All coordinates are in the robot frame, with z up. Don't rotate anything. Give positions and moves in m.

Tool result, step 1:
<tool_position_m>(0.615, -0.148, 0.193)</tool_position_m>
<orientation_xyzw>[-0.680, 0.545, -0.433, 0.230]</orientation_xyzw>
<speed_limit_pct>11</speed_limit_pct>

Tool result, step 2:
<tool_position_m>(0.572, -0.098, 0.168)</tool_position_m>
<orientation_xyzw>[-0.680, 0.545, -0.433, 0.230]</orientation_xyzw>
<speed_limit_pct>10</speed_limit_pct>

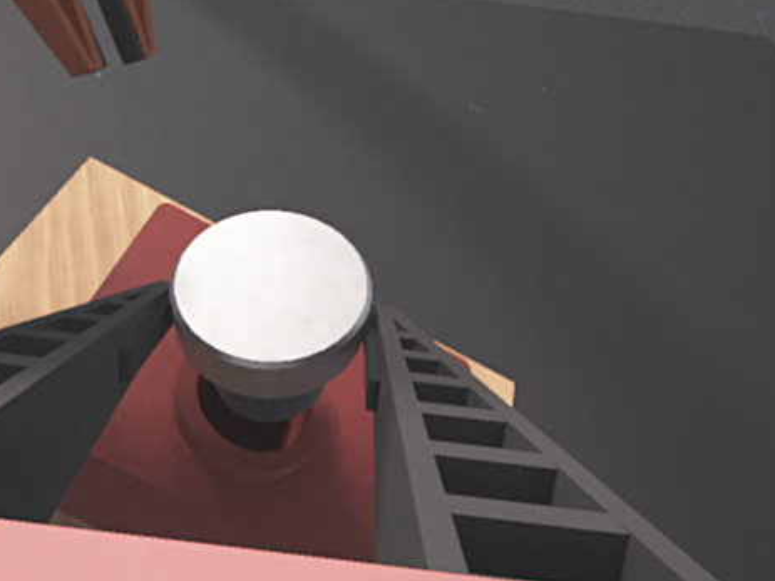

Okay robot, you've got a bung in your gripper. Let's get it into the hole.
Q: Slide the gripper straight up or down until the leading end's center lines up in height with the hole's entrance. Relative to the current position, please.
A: (0.000, 0.000, -0.009)
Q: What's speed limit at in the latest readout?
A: 10%
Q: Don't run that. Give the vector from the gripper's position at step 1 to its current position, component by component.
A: (-0.043, 0.050, -0.025)
